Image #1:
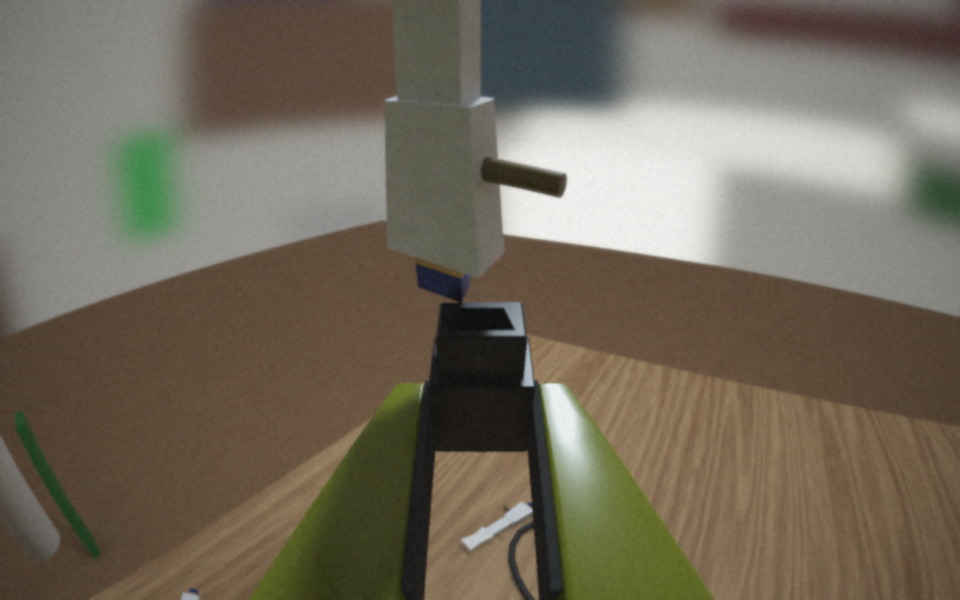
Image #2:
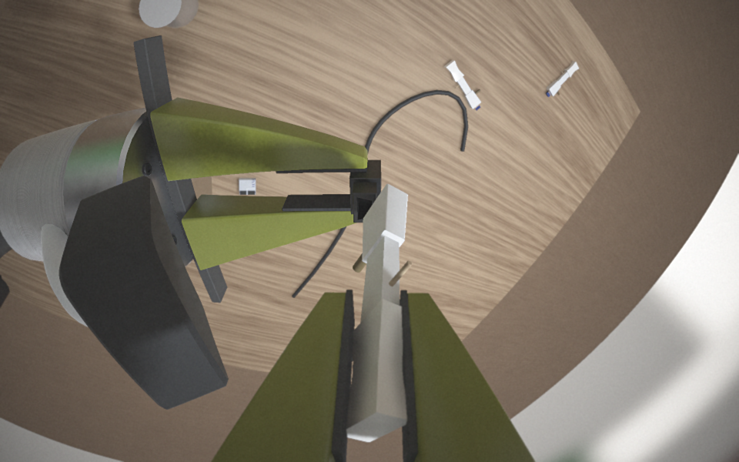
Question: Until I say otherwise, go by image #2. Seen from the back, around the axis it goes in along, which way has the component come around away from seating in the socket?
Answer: Clockwise
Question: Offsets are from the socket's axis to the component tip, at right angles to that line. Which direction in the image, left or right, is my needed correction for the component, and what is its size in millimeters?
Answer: Left, 6.7 mm
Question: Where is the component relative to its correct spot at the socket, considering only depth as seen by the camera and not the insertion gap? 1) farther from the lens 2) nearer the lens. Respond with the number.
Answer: 2
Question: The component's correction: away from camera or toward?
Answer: Away from the camera.
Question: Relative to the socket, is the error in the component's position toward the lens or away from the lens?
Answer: Toward the lens
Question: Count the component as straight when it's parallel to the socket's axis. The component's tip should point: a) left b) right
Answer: a
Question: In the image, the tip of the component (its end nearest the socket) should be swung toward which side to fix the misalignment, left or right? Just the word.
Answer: left
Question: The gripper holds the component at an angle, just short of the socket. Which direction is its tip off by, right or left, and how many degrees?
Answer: Right, 2 degrees
